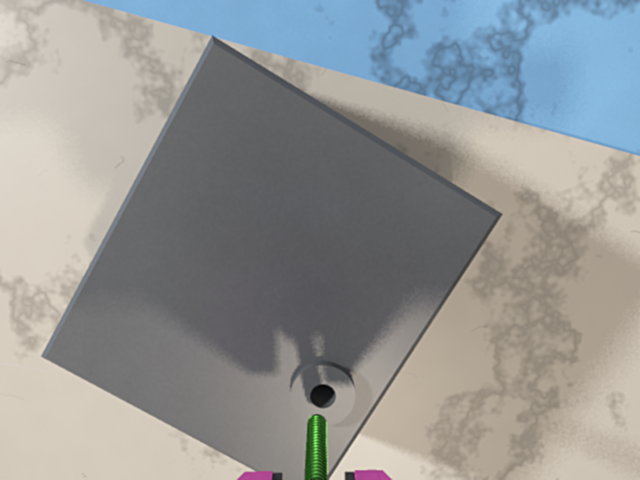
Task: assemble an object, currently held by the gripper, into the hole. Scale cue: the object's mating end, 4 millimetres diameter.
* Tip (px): (317, 422)
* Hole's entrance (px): (322, 396)
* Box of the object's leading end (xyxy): [307, 413, 326, 431]
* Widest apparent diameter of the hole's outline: 26 px
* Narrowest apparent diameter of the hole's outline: 24 px
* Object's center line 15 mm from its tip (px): (316, 468)
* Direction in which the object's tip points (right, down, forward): [0.00, -0.16, 0.99]
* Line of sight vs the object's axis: 29 degrees
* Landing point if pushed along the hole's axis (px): (317, 408)
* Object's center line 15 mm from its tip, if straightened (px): (317, 468)
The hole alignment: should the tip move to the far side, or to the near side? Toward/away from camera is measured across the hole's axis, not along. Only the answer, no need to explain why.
Near side
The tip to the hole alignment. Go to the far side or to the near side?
Near side
